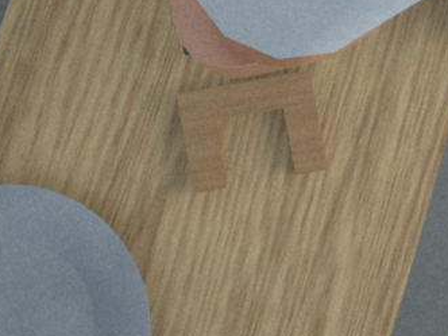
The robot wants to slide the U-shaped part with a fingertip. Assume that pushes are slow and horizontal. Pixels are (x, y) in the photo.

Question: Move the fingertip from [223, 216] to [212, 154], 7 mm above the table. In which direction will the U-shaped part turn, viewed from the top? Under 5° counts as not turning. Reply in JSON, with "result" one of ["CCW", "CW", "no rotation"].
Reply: {"result": "CW"}

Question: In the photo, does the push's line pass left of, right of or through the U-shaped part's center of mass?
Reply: Left of it

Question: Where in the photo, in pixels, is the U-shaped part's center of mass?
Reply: [250, 122]
